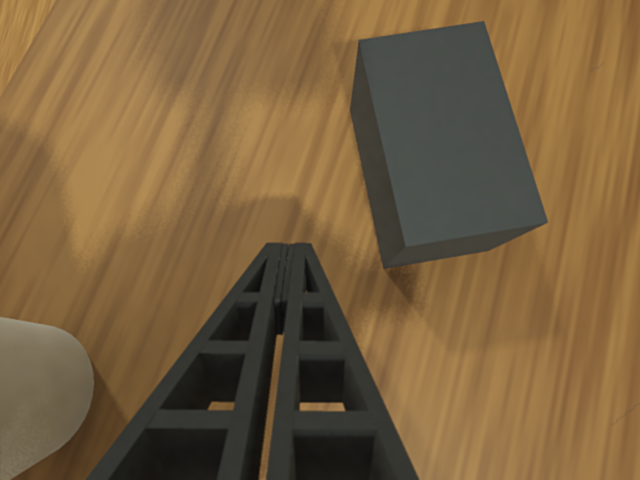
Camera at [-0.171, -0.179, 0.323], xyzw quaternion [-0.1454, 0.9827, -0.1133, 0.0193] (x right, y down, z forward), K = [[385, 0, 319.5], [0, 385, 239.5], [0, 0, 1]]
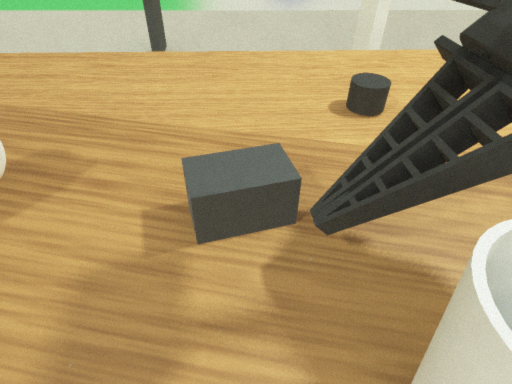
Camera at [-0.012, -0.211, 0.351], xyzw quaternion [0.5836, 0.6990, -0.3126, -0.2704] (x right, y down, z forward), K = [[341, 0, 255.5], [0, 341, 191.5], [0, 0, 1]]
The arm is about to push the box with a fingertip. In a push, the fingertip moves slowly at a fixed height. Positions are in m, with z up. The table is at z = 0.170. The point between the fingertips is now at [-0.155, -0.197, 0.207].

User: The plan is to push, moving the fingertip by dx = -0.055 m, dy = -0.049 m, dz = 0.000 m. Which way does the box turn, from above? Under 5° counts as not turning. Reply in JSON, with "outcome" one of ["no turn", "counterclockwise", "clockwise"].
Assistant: {"outcome": "counterclockwise"}
